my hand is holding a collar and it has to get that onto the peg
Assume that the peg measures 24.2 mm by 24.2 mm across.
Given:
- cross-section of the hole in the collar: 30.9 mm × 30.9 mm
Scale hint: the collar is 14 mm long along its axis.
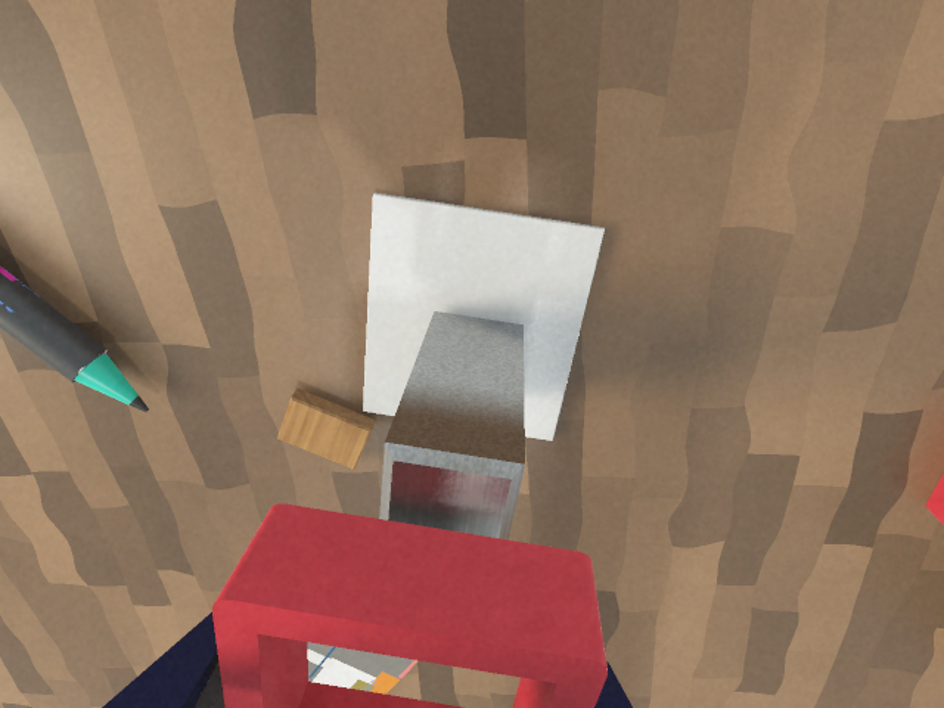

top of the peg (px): (445, 514)
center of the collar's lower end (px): (417, 632)
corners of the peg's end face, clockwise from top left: (393, 460), (511, 479), (493, 563), (386, 546)
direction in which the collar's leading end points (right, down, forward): [0.08, -0.45, 0.89]
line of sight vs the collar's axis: 54.9 deg
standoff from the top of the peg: 23.7 mm
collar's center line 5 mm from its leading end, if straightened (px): (410, 667)
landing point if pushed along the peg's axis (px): (440, 510)

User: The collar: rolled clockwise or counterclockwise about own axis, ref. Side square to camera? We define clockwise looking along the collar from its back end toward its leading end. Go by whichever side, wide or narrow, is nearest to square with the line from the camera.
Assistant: counterclockwise

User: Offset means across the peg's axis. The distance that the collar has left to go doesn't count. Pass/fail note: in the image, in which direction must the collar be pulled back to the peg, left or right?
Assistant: Right

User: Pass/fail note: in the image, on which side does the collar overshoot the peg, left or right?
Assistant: Left

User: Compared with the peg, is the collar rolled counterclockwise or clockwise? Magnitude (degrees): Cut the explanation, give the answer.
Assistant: 0.0 deg

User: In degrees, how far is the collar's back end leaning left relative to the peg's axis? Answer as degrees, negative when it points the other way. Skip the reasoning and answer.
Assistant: +0.2

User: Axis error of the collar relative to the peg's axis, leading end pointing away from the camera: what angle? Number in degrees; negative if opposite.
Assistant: 0.0
